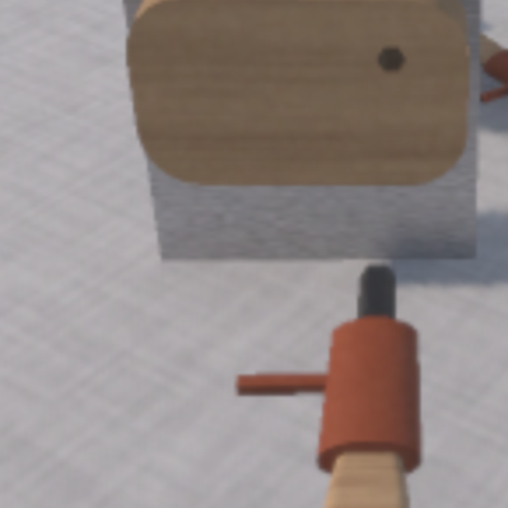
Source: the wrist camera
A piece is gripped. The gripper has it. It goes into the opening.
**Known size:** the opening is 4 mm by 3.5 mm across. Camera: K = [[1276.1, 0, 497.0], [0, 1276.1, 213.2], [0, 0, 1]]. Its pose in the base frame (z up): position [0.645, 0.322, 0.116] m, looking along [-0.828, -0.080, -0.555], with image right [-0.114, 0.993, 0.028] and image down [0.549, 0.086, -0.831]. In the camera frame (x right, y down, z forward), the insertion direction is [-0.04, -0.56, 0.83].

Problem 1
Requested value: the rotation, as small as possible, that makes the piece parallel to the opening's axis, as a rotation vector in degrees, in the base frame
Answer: [1, -5, 0]
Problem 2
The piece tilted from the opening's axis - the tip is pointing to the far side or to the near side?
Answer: Near side
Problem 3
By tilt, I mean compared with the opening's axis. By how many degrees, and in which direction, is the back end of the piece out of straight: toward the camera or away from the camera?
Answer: 6°, away from the camera
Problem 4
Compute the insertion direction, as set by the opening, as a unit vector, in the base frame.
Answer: [-0.99, -0.15, 0.00]
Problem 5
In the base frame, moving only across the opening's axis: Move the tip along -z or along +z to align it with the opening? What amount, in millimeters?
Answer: 0.1 mm +z
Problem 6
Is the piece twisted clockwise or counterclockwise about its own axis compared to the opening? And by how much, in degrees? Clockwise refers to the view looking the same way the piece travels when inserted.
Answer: Can't tell exactly from this view: somewhere between 5° clockwise and 28° counterclockwise. A closer look or another angle would help.
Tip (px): (377, 275)
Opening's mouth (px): (391, 60)
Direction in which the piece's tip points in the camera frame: [-0.04, -0.63, 0.77]
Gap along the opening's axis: 47.3 mm
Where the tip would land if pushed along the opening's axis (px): (391, 60)
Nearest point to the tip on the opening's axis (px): (377, 274)
